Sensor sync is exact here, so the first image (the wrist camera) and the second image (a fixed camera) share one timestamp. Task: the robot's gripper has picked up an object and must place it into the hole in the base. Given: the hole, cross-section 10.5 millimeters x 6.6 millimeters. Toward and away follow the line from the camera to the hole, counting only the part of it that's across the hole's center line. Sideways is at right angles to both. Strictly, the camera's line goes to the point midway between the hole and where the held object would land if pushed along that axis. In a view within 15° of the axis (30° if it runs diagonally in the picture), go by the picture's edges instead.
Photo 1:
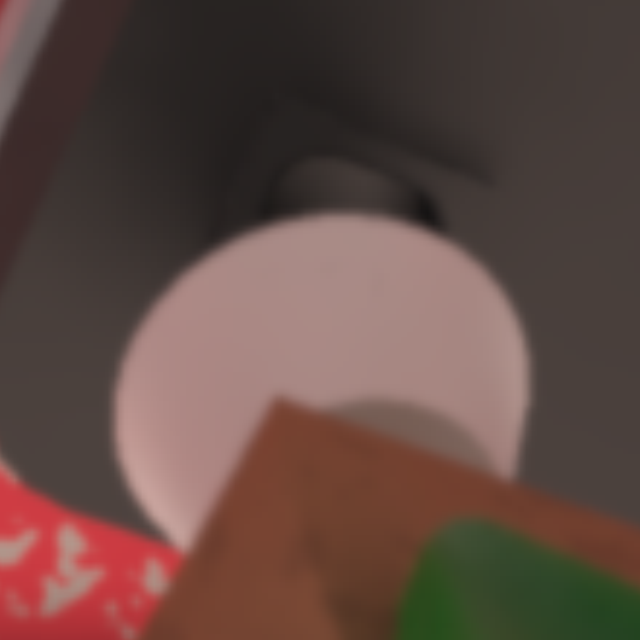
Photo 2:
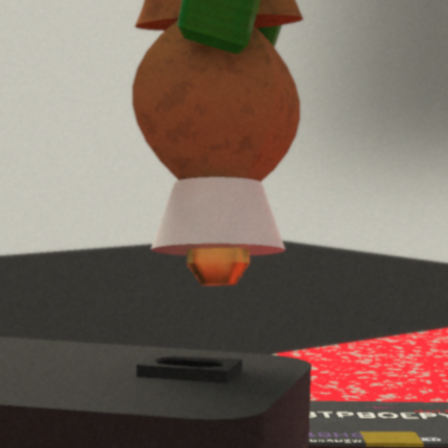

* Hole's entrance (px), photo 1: [353, 227]
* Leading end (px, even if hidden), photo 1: [309, 343]
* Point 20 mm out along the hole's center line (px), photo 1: [431, 347]
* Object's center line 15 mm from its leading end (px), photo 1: [357, 520]
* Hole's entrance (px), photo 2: [190, 361]
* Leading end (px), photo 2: [218, 284]
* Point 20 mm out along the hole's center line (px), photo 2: [192, 231]
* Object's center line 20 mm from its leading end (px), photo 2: [218, 154]
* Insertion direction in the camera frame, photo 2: [-0.03, 0.98, 0.18]
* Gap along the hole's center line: 11.6 mm
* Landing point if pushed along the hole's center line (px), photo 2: [216, 358]
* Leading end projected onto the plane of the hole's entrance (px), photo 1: [274, 273]
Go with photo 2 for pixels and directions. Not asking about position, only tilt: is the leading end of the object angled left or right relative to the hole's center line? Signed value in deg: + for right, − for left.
1
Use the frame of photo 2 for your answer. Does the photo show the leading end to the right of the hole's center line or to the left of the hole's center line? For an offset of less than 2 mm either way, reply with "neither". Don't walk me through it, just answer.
Right
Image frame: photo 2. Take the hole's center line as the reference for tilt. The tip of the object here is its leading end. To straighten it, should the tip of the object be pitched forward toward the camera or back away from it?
The tip should be pitched back away from the camera.
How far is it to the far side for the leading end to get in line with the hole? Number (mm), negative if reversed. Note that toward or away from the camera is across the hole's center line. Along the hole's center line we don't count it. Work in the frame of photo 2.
-3.2
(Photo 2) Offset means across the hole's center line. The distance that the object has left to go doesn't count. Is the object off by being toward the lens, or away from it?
Away from the lens, 3.2 mm.
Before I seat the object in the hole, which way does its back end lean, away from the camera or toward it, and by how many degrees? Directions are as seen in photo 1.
Away from the camera, by 10 degrees.
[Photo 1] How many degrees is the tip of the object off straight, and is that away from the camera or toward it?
10°, toward the camera
